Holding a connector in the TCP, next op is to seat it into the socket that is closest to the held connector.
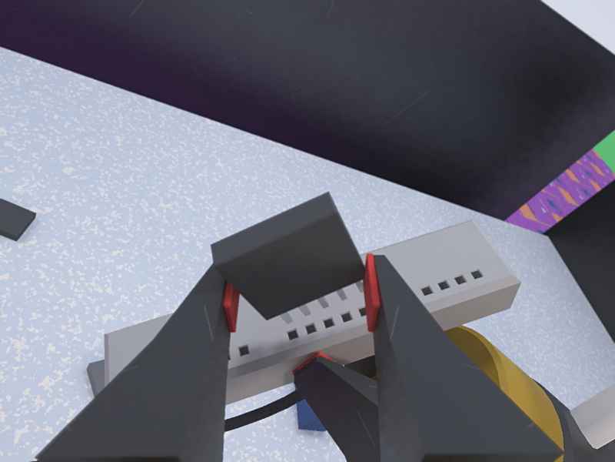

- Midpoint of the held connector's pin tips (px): (325, 305)
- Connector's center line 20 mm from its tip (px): (298, 266)
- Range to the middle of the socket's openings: 12.8 cm
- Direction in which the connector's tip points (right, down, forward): [0.33, 0.55, 0.76]
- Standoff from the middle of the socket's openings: 9.5 mm
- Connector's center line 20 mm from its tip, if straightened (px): (318, 257)
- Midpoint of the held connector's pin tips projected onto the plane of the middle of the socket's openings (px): (328, 323)
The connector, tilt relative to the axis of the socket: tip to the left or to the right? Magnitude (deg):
14° right
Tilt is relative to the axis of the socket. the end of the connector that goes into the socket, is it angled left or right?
right
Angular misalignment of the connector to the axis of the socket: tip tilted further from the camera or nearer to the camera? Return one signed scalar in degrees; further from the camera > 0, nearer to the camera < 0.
3
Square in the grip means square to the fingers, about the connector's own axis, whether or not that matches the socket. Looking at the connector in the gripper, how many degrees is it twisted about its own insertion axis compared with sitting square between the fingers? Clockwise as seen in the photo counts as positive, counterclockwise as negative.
-15°
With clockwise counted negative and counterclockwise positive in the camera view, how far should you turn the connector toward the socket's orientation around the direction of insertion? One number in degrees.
+3°
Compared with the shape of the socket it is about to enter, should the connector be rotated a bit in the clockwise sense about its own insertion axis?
No
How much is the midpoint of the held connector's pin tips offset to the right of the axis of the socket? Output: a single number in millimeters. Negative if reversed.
-0.1
